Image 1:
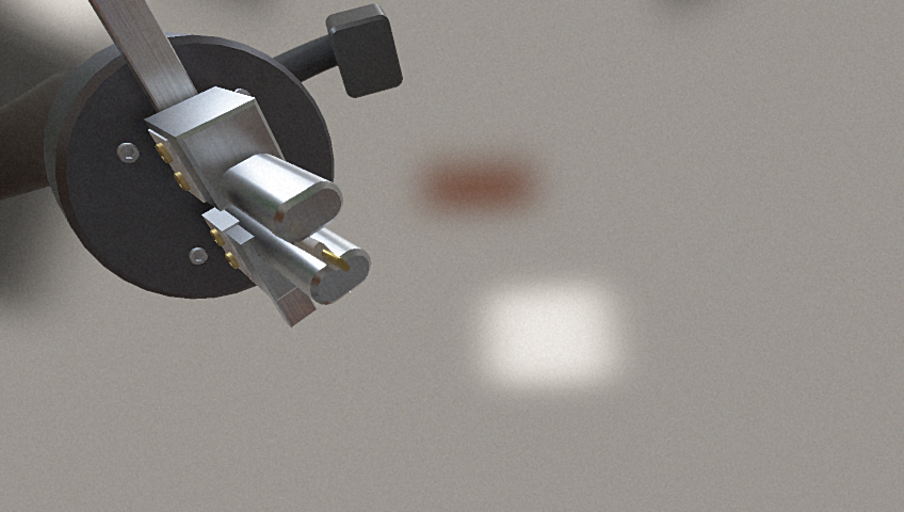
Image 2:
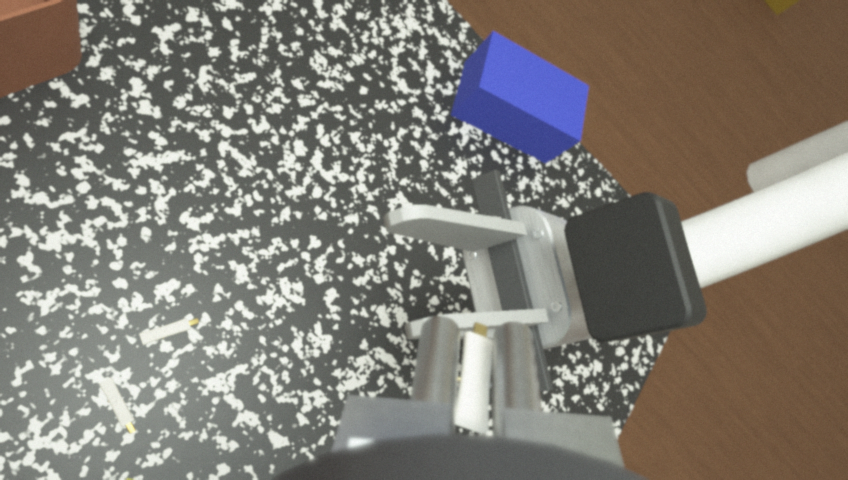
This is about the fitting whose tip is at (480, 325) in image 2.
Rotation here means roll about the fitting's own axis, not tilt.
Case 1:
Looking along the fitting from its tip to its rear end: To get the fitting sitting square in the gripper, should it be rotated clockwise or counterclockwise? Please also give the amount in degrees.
17.1° clockwise
